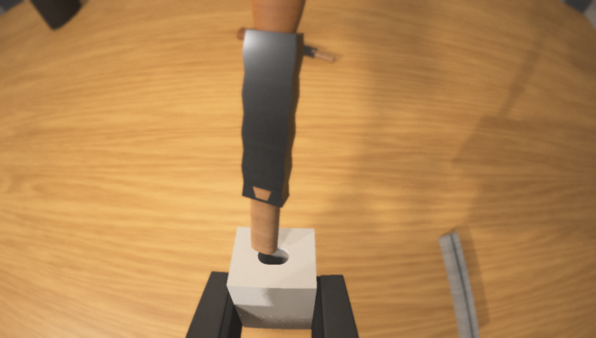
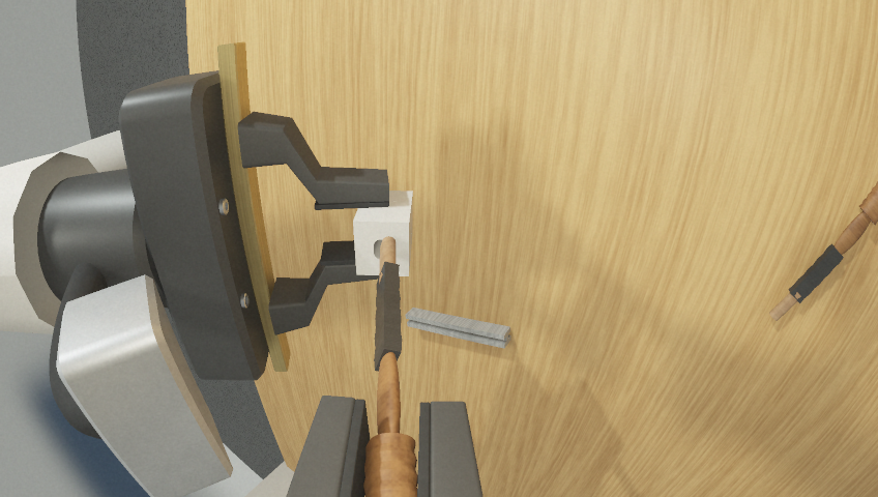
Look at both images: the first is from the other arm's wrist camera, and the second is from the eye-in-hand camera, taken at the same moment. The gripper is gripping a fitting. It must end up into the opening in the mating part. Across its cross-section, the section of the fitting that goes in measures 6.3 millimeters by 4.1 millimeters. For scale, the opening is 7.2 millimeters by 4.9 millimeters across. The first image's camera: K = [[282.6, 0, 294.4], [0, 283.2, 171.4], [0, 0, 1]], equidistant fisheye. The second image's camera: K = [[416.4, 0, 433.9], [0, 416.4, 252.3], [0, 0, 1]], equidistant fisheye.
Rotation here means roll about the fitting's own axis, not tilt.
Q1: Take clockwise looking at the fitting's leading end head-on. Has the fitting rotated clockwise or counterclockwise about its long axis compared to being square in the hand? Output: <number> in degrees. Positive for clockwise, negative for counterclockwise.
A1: -18.3
